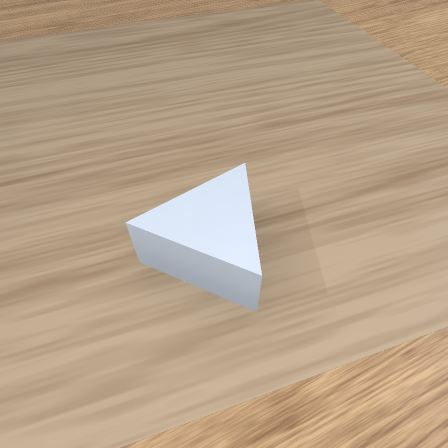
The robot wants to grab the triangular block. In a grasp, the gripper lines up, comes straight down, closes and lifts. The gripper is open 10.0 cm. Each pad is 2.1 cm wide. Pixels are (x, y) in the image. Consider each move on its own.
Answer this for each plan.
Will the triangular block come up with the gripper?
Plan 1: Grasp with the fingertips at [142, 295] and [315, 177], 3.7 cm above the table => No.
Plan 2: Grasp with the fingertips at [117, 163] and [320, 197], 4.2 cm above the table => No.
